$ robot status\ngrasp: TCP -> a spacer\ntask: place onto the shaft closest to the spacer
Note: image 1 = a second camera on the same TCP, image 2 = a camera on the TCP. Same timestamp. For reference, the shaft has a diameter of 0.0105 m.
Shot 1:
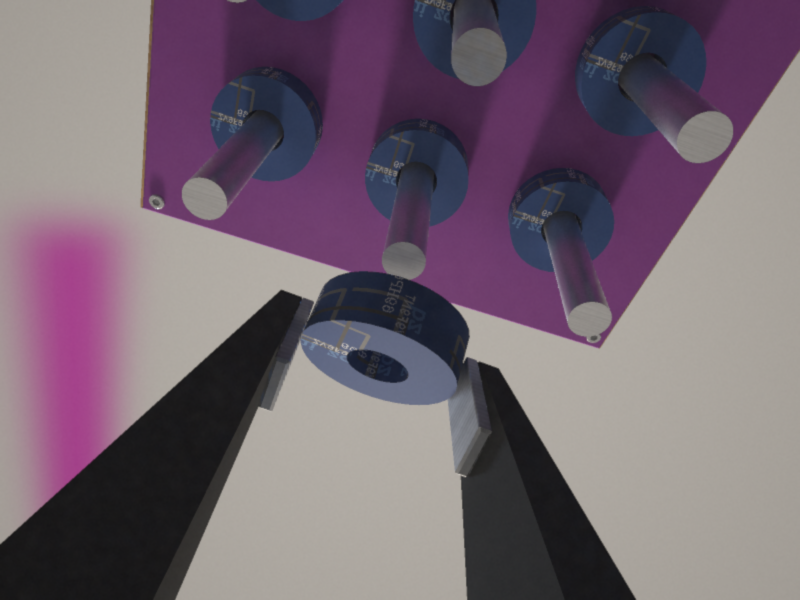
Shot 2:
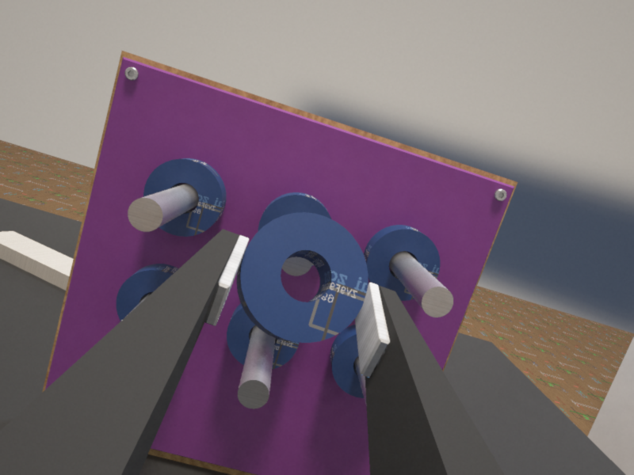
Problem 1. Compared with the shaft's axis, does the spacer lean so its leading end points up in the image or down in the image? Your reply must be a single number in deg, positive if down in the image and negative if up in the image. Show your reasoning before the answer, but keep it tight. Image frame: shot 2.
Leading end at (296, 280)
10 mm back along its center line: (305, 276)
If it were straight, that would be at (296, 292)
The difference has a component of 14.4 px up in the image
At about 3.93 px/mm, that's 14.4 / 3.93 = 3.7 mm
Its rear end leans asin(3.7 / 10) = 22° that way, so its leading end points down in the image
=> 22
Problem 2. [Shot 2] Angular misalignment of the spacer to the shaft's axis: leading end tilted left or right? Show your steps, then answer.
Leading end at (296, 280)
10 mm back along its center line: (305, 276)
If it were straight, that would be at (296, 292)
The difference has a component of 8.5 px right
At about 4.08 px/mm, that's 8.5 / 4.08 = 2.1 mm
Its rear end leans asin(2.1 / 10) = 12° that way, so its leading end points left
=> left
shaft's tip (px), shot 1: (403, 261)
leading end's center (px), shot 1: (394, 318)
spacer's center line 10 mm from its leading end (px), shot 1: (379, 360)
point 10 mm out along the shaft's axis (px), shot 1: (400, 284)
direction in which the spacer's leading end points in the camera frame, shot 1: [0.28, -0.81, 0.52]
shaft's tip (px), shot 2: (296, 259)
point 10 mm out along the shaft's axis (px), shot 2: (296, 267)
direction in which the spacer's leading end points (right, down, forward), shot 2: [-0.25, 0.19, 0.95]
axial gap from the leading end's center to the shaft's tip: 23.2 mm
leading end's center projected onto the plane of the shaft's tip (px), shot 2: (296, 260)
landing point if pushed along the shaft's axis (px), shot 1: (403, 261)
